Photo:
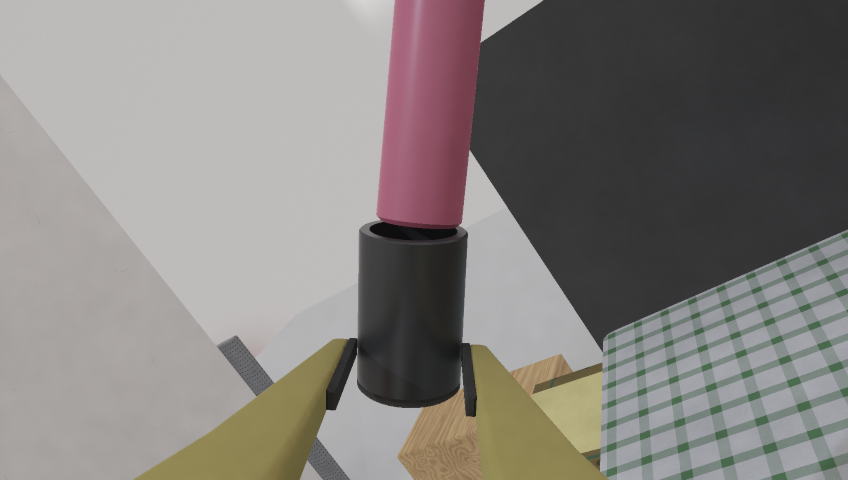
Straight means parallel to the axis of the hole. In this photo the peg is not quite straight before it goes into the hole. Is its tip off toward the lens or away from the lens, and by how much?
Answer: Toward the lens, 6°

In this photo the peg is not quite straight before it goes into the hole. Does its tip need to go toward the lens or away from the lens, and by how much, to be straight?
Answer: Away from the lens, 6°

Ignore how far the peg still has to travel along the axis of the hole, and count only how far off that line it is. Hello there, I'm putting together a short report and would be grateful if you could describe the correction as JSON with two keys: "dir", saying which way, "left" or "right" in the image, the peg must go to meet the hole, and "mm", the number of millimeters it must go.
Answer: {"dir": "left", "mm": 1}

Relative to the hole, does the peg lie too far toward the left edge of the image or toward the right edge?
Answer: It lies too far toward the right edge.

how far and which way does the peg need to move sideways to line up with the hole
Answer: 1 mm left

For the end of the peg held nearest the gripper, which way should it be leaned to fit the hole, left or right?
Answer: left

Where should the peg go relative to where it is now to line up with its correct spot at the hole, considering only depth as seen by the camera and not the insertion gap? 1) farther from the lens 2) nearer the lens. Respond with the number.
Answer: 2

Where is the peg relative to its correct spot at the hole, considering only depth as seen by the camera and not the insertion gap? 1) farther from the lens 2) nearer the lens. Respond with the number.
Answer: 1

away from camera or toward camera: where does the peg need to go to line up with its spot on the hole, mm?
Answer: toward camera, 2 mm
